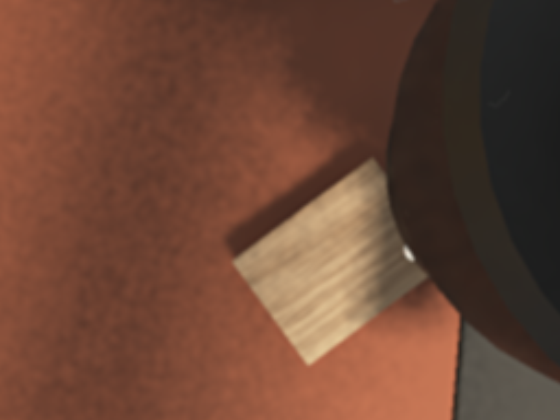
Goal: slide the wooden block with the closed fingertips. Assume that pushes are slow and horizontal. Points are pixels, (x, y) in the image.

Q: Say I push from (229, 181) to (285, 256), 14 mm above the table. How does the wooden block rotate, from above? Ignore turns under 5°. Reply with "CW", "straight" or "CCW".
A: CCW
